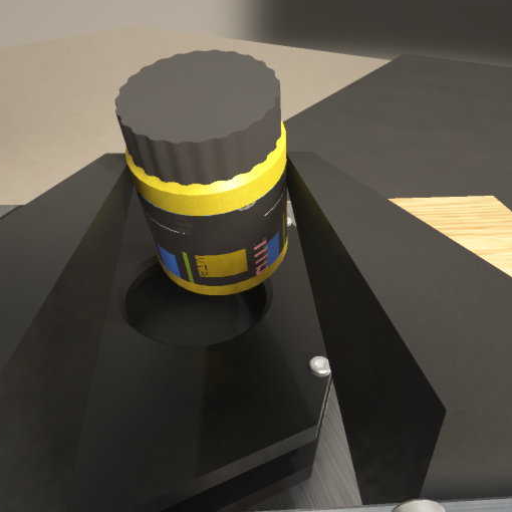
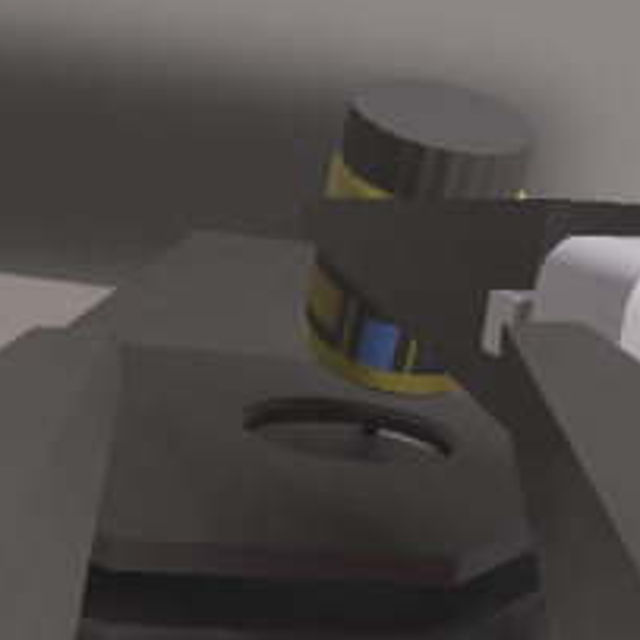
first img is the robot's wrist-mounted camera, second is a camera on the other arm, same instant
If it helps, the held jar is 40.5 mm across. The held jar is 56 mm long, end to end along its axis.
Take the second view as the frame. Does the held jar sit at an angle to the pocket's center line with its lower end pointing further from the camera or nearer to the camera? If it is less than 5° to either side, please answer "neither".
further
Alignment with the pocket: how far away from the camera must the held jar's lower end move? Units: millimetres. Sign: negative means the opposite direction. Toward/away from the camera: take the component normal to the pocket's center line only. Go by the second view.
-5.6
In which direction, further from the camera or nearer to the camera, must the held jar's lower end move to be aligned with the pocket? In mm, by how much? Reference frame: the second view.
nearer, 5.6 mm
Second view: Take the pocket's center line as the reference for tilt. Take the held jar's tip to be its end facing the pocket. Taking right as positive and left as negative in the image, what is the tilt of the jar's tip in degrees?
-4°
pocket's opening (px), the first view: (196, 289)
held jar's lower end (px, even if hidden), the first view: (223, 243)
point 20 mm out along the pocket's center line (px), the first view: (194, 237)
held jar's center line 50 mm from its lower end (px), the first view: (201, 112)
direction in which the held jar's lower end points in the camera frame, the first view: [0.08, 0.71, 0.70]
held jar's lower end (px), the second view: (390, 351)
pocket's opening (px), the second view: (349, 428)
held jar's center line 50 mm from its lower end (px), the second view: (437, 142)
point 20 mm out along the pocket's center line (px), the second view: (361, 340)
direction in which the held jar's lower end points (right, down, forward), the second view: [-0.20, 0.82, 0.53]
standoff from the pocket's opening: 17.3 mm
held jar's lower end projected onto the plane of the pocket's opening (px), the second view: (380, 425)
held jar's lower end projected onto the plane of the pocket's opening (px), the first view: (223, 287)
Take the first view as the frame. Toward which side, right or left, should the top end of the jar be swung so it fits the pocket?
right
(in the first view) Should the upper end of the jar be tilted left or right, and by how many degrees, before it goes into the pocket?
Right, 7 degrees
